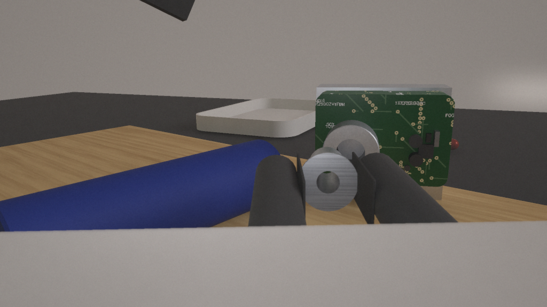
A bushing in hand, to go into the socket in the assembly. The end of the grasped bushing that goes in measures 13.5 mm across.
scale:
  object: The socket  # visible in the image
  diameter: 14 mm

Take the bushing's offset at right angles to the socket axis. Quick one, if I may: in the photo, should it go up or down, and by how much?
Down, 6.8 mm
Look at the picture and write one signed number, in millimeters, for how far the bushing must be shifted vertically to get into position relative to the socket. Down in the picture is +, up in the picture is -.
+6.8 mm
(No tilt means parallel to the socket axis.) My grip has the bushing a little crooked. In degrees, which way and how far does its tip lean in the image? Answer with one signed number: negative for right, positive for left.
6°
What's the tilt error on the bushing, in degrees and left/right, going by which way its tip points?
6° left
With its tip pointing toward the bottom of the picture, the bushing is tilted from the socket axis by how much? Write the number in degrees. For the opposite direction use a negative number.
6
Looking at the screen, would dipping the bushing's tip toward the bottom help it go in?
No
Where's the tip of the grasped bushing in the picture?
(326, 164)
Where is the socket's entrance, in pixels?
(350, 152)
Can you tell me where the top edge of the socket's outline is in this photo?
(351, 139)
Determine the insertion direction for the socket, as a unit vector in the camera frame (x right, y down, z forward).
[0.22, -0.25, 0.94]
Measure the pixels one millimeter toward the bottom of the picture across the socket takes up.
2.0
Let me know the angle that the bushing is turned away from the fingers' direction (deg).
9°
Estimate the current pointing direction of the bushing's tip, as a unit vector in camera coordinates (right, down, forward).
[0.11, -0.15, 0.98]
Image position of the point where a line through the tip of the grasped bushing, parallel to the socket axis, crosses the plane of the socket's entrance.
(335, 138)
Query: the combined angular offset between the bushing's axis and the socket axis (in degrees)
9°
